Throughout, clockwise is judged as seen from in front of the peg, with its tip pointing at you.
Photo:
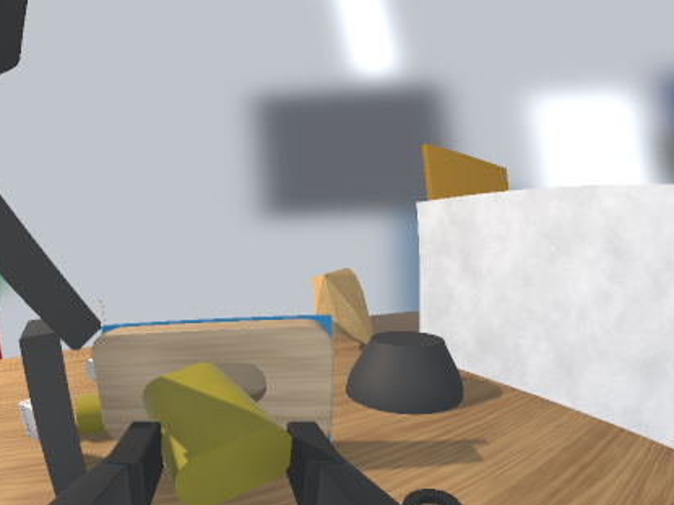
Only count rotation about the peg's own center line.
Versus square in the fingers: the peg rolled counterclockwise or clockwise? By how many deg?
15° clockwise

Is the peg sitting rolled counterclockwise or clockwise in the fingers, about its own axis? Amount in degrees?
15° clockwise
